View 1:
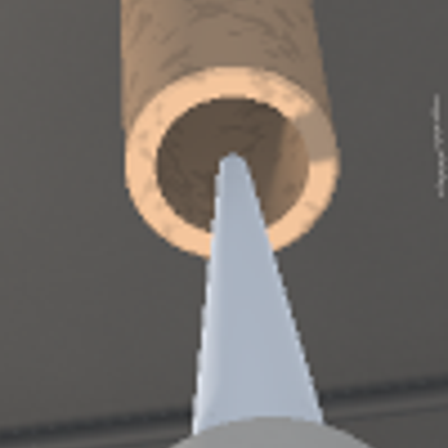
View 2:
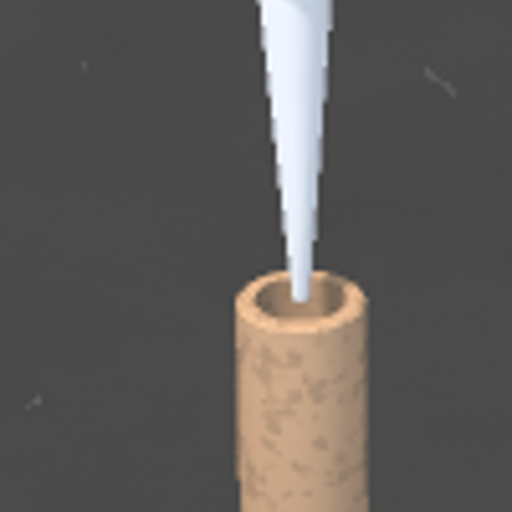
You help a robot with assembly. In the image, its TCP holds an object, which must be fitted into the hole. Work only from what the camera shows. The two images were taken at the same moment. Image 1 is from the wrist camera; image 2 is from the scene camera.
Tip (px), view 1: (233, 167)
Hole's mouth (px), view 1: (232, 166)
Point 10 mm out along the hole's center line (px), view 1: (238, 232)
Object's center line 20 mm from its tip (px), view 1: (246, 306)
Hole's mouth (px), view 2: (300, 298)
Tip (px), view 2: (301, 297)
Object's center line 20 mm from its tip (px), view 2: (298, 139)
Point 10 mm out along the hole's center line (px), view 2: (299, 220)
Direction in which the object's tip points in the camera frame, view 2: [0.01, 0.95, 0.31]
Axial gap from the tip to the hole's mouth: 0.2 mm
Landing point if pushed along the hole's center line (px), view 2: (301, 298)
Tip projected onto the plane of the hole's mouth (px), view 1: (233, 166)

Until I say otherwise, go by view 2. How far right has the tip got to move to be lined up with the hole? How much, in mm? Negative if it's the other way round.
-0.1
